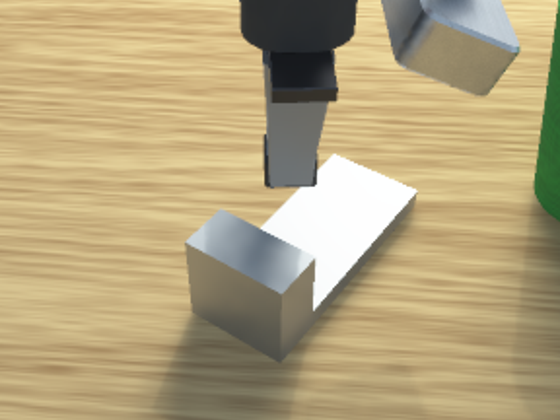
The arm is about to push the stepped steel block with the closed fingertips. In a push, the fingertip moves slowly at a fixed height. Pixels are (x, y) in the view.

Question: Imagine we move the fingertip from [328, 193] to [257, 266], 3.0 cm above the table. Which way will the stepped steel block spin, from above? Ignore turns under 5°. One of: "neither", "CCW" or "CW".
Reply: neither
